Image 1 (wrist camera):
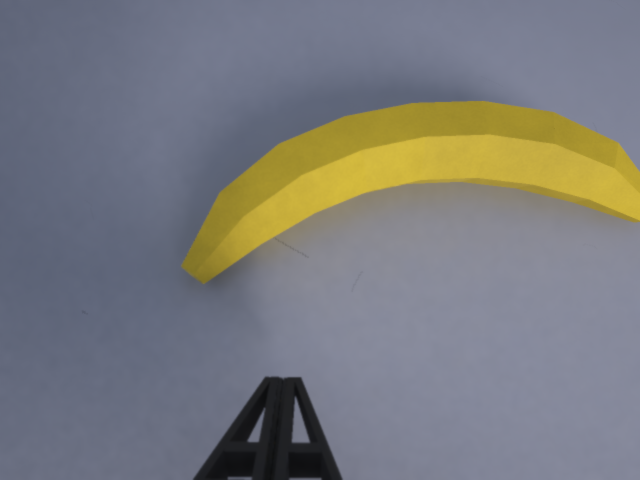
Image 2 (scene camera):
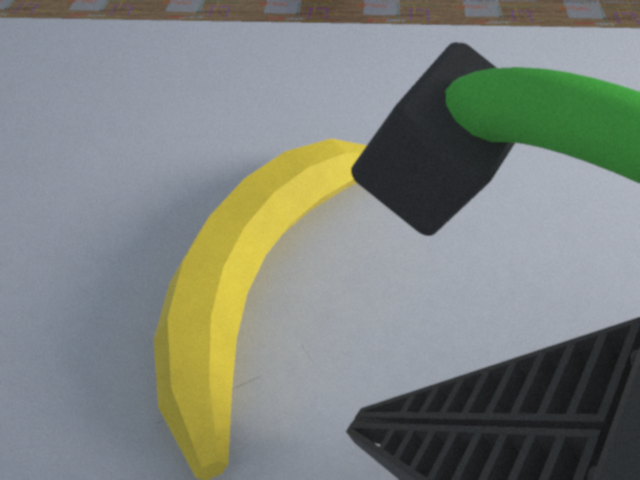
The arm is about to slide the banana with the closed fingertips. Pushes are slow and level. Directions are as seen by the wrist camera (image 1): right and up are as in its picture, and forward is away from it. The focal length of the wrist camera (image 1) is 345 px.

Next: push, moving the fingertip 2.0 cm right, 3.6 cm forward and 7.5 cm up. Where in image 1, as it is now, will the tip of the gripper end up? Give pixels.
(346, 153)

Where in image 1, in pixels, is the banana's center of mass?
(414, 166)

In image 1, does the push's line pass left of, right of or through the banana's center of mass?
Left of it

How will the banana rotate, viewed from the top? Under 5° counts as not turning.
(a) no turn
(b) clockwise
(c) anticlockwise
b

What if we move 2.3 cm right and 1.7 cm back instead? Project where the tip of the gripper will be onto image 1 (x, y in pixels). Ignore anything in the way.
(374, 415)
